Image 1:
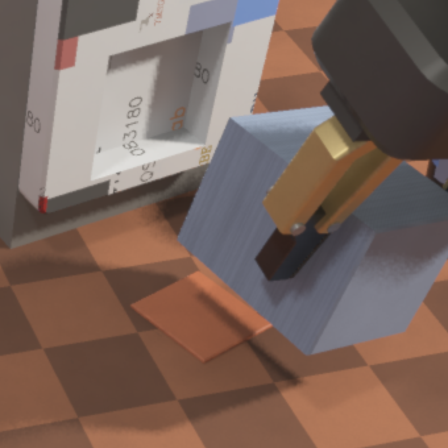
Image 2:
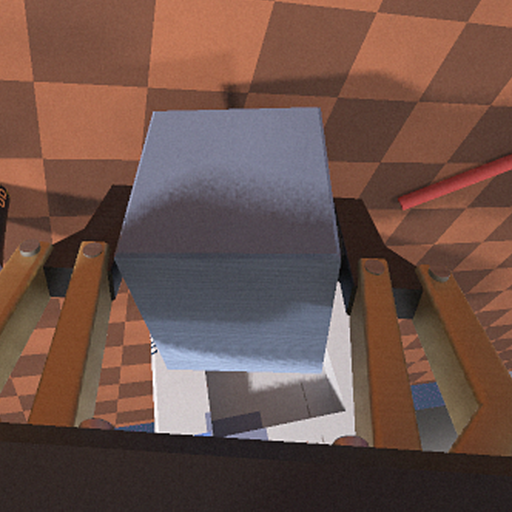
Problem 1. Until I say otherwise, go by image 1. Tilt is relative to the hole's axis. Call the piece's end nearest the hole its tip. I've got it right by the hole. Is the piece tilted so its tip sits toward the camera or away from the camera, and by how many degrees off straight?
Tip toward the camera, 4°
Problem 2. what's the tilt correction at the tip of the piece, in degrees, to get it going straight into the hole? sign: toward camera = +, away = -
-4°
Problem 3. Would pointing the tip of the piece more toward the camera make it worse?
Yes
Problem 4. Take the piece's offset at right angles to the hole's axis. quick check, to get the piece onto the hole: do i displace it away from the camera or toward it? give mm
toward the camera, 9 mm
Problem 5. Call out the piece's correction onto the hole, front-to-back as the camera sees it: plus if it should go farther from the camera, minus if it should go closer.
-9 mm
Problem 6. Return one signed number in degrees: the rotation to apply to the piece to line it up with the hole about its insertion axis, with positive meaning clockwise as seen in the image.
-13
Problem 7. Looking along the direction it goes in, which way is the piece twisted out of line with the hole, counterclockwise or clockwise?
It's twisted 13° clockwise out of line.
